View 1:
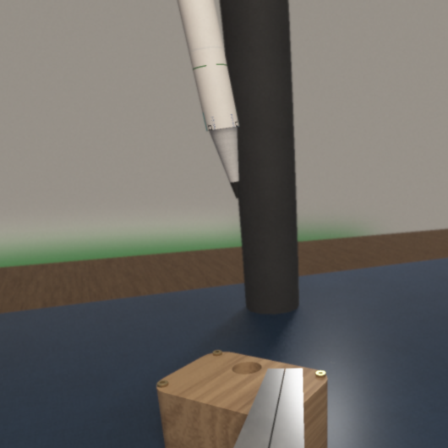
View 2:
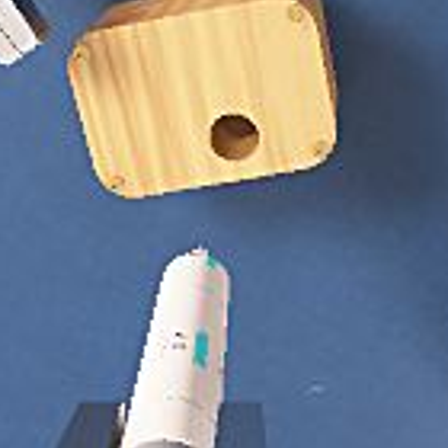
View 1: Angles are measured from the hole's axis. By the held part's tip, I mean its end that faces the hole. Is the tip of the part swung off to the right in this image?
Yes.
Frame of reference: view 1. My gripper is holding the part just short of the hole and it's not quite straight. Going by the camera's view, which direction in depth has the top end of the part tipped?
Toward the camera
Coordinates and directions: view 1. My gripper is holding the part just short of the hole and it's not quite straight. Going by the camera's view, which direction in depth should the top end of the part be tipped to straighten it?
Away from the camera
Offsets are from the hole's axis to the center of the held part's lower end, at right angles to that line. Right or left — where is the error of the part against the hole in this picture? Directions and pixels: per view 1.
Right
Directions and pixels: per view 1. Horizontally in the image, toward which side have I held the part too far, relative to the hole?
The right.
